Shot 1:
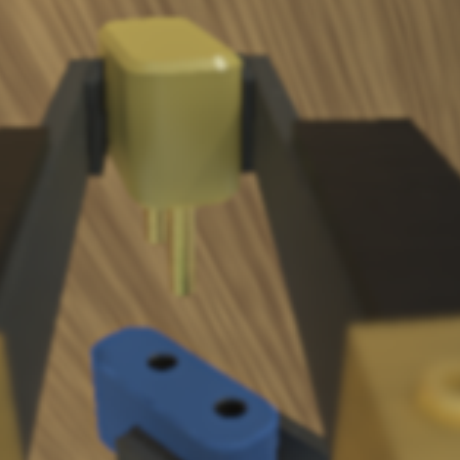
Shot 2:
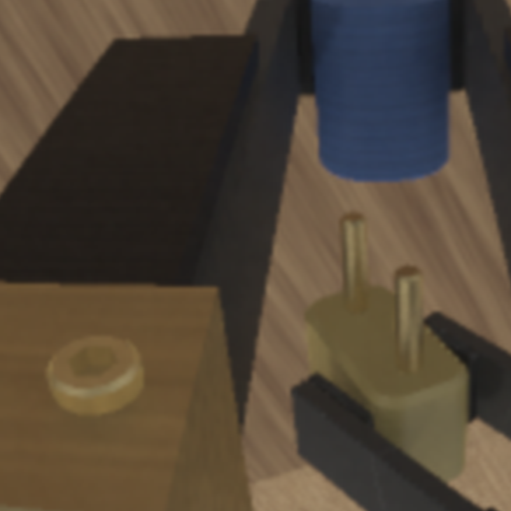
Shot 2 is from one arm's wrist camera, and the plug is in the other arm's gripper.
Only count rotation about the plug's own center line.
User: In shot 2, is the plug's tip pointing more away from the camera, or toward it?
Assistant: toward

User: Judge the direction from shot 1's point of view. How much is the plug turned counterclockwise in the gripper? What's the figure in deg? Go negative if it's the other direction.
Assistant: 14
